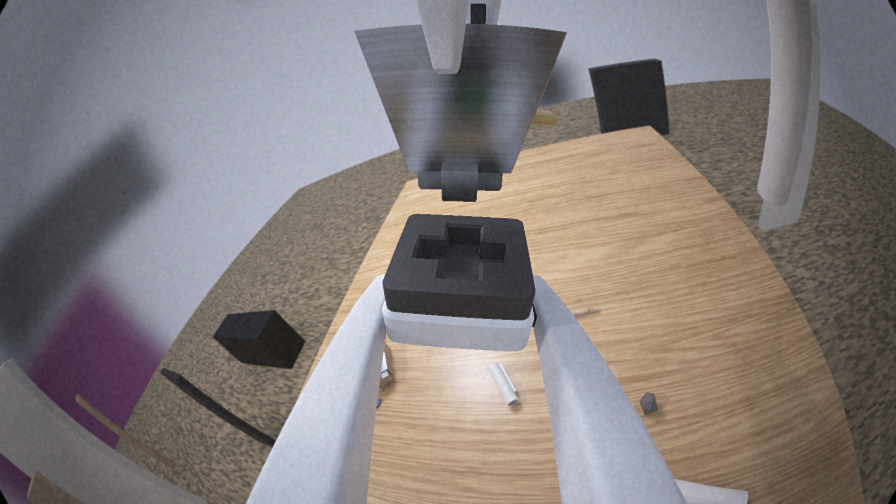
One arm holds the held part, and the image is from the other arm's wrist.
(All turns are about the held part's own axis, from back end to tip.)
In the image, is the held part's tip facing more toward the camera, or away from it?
away
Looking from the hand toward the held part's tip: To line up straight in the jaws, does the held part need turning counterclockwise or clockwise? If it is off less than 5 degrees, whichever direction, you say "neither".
clockwise
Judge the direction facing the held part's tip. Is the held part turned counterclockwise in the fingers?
no
